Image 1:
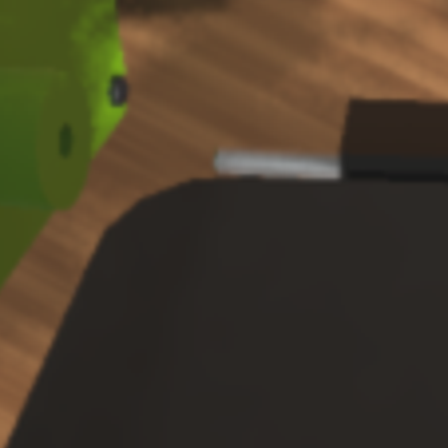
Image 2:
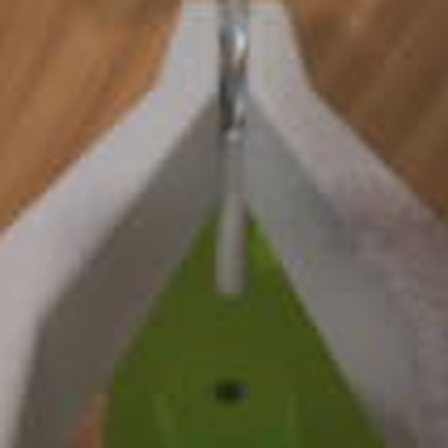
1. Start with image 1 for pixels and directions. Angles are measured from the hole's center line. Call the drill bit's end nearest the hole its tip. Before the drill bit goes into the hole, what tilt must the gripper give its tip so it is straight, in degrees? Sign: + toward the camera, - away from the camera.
-6.0°
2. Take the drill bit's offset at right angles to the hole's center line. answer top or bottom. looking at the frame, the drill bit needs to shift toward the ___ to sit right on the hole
top
